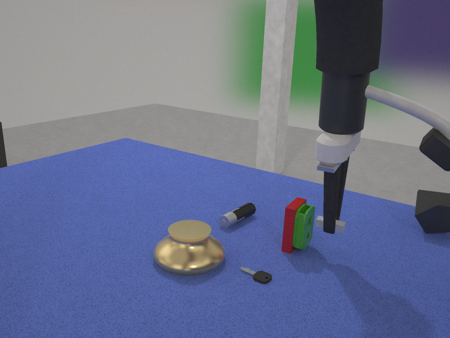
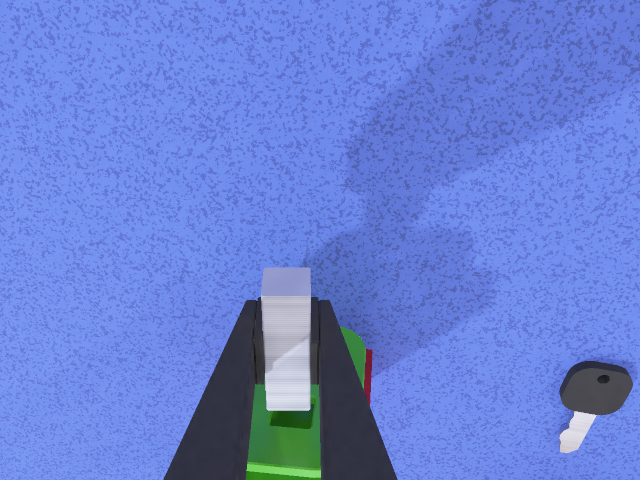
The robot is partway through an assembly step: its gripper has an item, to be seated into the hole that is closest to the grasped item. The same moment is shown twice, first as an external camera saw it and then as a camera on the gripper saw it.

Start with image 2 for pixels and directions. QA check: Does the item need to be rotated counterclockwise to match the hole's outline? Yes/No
No
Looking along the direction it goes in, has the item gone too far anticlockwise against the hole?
Yes
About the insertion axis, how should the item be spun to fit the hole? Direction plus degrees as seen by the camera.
CW 7°
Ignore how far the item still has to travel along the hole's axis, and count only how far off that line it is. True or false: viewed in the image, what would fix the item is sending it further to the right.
True
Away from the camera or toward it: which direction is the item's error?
Toward the camera.
